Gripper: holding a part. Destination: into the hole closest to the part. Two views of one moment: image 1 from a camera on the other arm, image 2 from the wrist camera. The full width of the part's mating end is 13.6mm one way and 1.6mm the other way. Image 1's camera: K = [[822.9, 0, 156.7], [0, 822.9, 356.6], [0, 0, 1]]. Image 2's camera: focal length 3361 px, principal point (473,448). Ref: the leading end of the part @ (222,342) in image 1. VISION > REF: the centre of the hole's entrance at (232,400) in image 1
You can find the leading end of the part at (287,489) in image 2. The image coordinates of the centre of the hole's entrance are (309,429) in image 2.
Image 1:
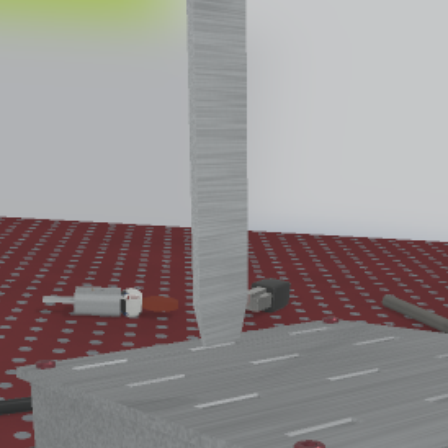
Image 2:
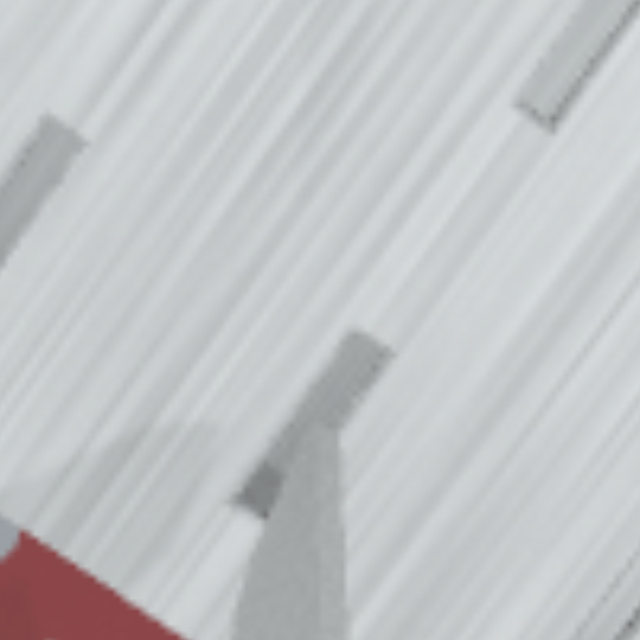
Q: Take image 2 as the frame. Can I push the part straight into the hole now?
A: No. Swing the part's rear end 3 degrees toward the top of the picture, pivoting on its leading end. Roll it 12 degrees clockwise, as seen from its rear end. Move the part 1.1 mm to the right and 1.6 mm toward the top of the picture. Then guide it straight in.
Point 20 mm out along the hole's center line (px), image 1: (228,296)
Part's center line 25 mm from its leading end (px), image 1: (220,207)
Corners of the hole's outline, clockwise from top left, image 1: (197,406), (257,393), (265,395), (205,408)
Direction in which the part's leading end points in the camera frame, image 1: [0.03, 0.97, 0.24]
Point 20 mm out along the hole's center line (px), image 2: (299,494)
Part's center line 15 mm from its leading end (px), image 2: (285,554)
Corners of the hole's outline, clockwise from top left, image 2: (354,333), (385,354), (264,523), (234,502)
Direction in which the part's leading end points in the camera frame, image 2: [-0.05, -0.25, 0.97]
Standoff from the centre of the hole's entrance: 11.5 mm
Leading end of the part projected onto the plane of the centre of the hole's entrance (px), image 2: (293,451)
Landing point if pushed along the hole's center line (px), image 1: (223,402)
